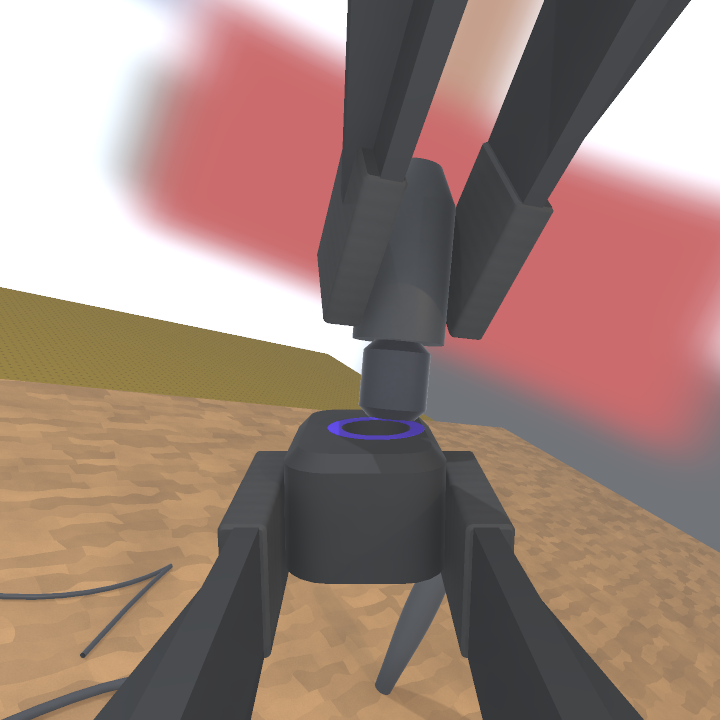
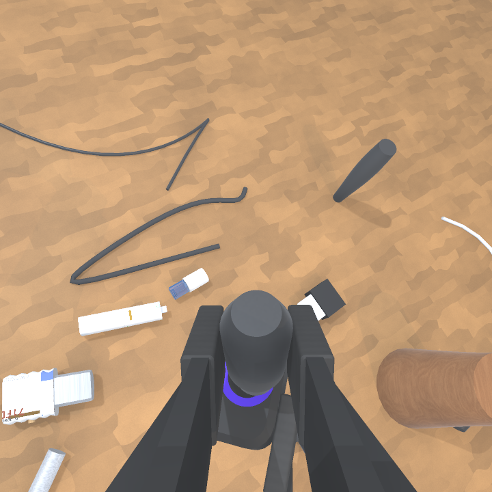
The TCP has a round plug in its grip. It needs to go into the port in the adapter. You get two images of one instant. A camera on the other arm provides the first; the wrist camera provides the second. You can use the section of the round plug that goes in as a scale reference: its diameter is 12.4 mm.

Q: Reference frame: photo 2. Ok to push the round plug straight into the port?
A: Not yet. Swing the round plug's tail end 7° left and 6° down in the image, pivoting on its leading end. Move the round plug 2.8 mm left. Then guide it straight in.
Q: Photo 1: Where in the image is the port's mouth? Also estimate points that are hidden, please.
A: (375, 427)
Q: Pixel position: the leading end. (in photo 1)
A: (391, 417)
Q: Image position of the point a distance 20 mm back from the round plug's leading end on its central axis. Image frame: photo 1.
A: (400, 309)
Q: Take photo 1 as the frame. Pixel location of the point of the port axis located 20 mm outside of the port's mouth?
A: (376, 318)
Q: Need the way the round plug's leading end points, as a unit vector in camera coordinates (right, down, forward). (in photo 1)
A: [-0.09, 1.00, -0.02]
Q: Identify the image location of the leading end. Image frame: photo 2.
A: (255, 376)
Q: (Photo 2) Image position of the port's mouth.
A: (247, 376)
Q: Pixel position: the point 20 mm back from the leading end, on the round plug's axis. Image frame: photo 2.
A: (255, 354)
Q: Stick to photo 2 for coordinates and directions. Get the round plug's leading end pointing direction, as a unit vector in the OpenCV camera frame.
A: [0.02, 0.58, 0.82]
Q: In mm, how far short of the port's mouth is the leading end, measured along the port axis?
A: 1.7 mm
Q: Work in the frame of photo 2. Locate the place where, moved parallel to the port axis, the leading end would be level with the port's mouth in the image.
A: (256, 377)
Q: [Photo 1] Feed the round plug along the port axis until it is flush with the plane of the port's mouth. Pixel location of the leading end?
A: (391, 427)
